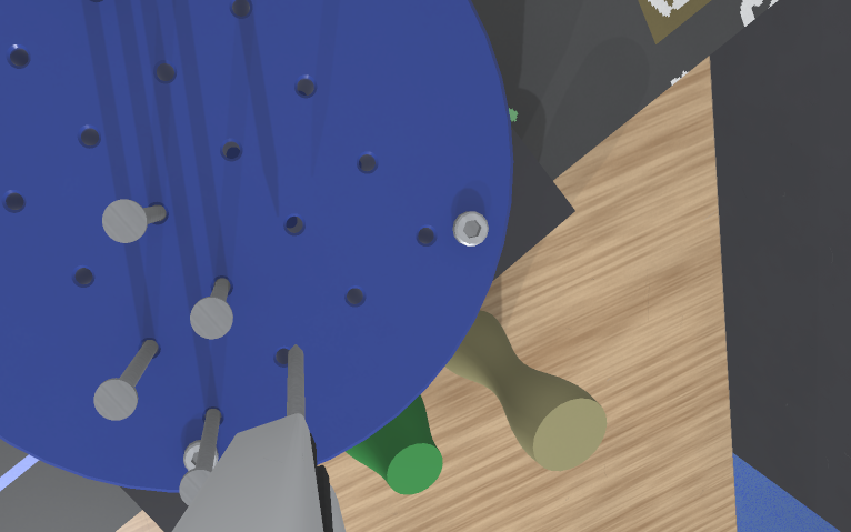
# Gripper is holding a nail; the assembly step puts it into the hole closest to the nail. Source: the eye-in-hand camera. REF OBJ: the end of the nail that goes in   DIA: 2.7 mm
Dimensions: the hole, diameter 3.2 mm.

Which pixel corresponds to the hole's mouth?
(284, 356)
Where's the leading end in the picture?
(295, 345)
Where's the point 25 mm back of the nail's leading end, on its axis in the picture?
(295, 410)
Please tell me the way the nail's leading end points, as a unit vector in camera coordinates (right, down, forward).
[-0.05, -0.34, 0.94]
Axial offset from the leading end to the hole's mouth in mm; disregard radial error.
Unclear from nearly end-on: roughly 0 to 13 mm. A side view would settle it.
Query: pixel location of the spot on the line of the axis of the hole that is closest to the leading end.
(286, 368)
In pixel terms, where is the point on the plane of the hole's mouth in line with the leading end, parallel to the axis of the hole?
(293, 335)
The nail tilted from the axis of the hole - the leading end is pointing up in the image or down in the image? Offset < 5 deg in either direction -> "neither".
up
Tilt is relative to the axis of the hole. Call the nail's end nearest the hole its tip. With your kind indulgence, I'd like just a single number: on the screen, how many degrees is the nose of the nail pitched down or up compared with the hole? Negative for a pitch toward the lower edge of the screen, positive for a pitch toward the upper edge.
+11.6°
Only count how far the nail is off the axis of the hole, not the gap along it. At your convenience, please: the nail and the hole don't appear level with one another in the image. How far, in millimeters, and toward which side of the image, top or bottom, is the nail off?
Toward the top, 4.1 mm
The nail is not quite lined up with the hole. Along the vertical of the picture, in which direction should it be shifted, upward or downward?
Downward
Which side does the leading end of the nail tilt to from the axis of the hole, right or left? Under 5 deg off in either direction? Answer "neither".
neither
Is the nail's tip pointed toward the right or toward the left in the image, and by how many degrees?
Toward the right, 3.1°
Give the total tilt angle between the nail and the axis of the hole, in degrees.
12.0 deg
